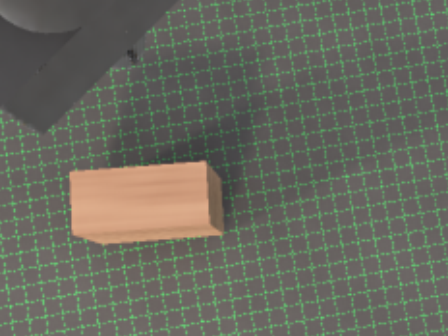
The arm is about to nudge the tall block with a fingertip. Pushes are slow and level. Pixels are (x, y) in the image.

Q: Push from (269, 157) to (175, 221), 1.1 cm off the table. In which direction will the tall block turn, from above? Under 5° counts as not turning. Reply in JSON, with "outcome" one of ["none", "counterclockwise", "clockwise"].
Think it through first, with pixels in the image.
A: In the image, it goes mostly left.
The center of mass is at (151, 205). Projected to the push's height, it's at (158, 209).
The push's line passes below the center of mass.
Pushing left, below the center of mass, turns it clockwise.
Answer: {"outcome": "clockwise"}
